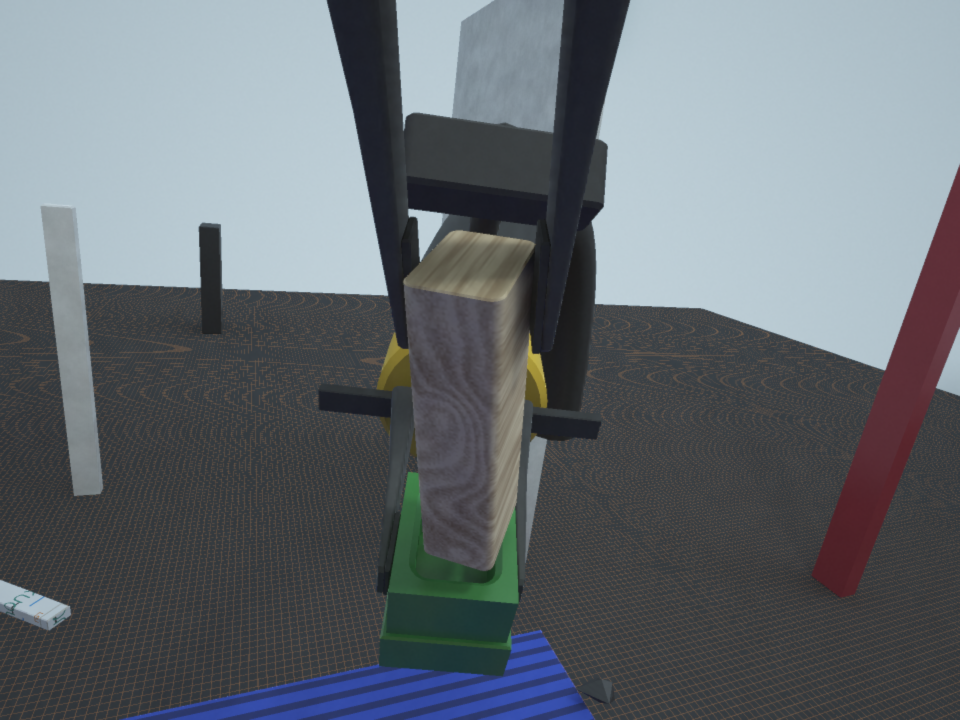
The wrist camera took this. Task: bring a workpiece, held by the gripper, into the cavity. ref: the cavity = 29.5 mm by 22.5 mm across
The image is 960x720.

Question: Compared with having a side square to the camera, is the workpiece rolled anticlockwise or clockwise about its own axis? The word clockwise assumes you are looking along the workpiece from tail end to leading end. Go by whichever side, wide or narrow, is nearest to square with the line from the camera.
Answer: clockwise
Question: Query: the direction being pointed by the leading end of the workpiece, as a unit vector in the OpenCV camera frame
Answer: [-0.01, 0.81, 0.59]
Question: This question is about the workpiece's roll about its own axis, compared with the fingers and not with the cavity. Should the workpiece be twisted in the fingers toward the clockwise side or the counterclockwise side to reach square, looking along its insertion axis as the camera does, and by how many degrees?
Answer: the counterclockwise side, 18 degrees
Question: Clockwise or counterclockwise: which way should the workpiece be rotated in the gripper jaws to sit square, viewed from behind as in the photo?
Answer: Counterclockwise
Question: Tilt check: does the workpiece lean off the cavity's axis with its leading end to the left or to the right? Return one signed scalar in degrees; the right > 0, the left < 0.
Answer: 6
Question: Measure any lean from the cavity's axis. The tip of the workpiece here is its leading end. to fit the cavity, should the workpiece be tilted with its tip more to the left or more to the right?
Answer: left
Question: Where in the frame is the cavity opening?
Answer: (458,531)
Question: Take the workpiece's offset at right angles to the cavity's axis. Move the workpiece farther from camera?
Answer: Yes
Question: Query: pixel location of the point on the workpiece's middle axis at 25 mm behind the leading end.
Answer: (472,460)
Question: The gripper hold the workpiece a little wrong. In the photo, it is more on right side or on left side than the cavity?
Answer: Right side
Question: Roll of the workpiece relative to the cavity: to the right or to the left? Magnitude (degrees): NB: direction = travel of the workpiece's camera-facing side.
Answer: 18° left
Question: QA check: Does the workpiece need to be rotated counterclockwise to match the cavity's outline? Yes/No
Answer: Yes
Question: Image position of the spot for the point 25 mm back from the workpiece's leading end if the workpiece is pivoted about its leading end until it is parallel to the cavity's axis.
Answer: (483,461)
